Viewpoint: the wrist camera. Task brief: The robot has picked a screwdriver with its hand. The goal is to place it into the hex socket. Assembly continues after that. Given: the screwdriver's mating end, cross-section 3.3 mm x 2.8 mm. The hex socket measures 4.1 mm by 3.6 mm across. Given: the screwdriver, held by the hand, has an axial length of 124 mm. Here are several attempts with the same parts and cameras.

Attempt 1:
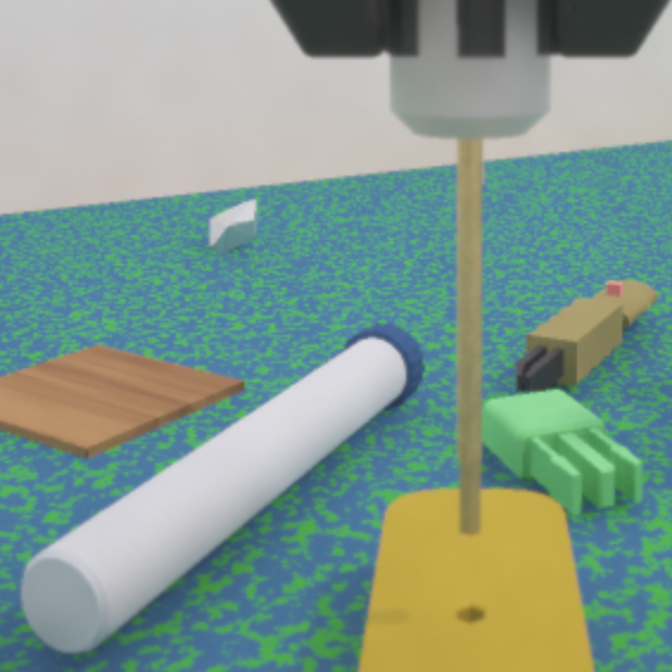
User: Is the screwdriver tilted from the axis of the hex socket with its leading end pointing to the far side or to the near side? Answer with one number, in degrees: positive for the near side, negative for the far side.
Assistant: 0
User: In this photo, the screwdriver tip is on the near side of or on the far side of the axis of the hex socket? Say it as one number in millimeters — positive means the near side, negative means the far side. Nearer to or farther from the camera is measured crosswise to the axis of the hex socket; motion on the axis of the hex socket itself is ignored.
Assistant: 0
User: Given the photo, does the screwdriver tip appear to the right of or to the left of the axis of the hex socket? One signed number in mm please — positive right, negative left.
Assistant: 0
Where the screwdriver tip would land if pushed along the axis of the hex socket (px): x=469, y=613
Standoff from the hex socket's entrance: 11 mm

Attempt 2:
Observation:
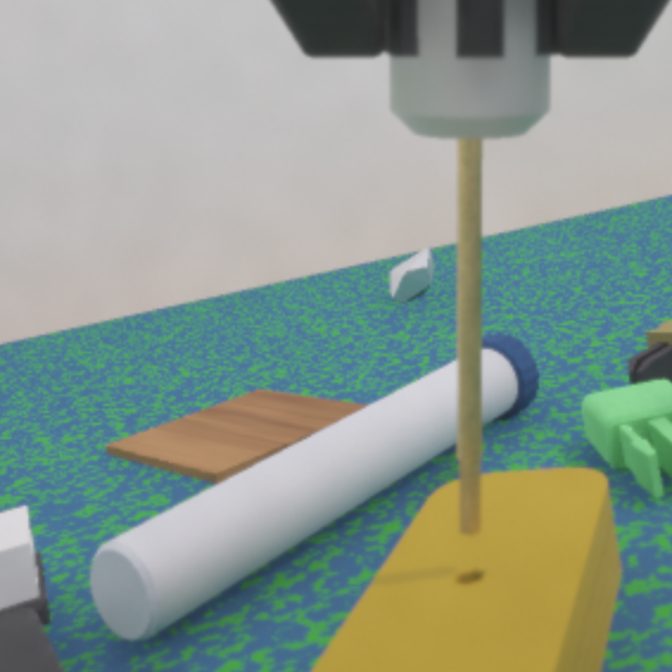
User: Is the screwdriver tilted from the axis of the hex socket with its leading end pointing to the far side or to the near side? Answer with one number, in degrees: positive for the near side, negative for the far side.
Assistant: -6
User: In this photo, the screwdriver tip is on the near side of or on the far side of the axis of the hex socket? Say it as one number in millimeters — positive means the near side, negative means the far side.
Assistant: -2
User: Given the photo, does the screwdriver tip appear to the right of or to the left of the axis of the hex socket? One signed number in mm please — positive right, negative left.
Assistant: 1
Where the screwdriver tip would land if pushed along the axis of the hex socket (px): x=476, y=568
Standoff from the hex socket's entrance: 5 mm

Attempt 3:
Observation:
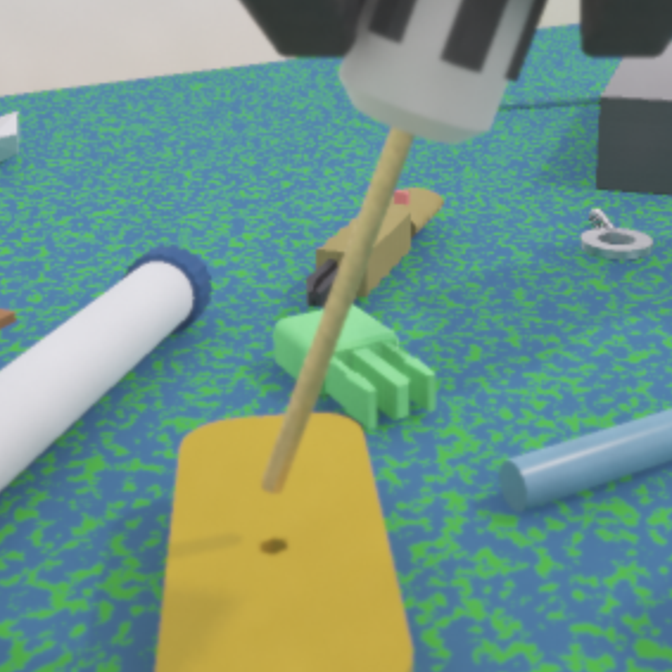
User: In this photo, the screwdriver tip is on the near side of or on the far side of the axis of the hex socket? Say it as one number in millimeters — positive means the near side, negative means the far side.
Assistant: -2
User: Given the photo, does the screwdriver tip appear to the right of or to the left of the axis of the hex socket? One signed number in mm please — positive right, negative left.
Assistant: 0
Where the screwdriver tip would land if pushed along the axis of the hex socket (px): x=271, y=534
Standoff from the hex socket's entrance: 7 mm

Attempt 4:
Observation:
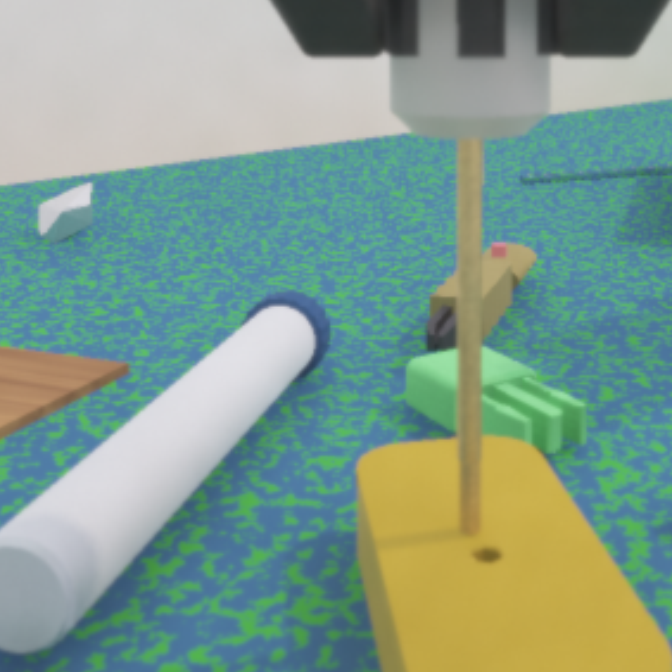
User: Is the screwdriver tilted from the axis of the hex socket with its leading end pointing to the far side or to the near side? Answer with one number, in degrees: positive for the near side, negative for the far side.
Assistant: 0
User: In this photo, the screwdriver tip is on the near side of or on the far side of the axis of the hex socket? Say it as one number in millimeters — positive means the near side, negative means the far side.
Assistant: -6
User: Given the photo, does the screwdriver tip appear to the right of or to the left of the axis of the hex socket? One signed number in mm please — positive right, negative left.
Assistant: -2
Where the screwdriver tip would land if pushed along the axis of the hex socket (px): x=469, y=531
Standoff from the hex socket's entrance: 0 mm

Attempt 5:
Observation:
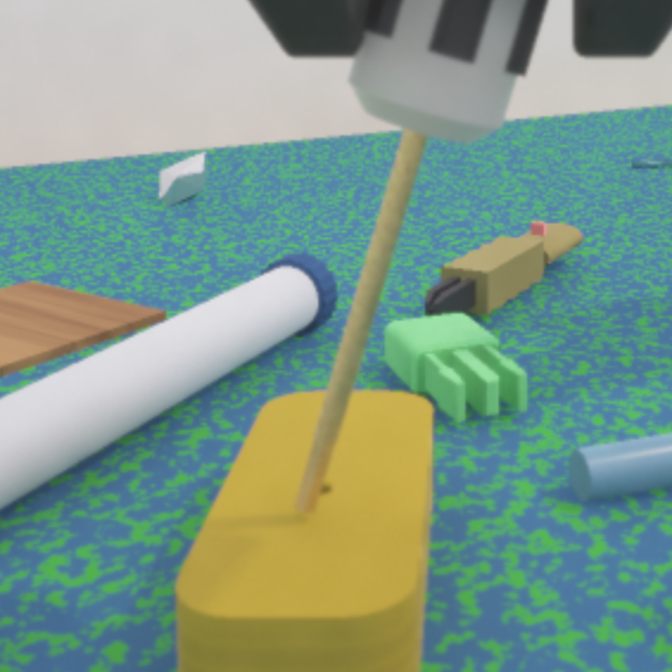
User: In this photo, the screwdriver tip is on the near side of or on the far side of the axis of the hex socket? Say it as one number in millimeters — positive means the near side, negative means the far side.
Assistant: 9
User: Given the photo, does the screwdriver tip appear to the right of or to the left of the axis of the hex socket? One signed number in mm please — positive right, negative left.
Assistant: -2
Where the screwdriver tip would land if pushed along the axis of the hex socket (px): x=304, y=518
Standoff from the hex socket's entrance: 1 mm
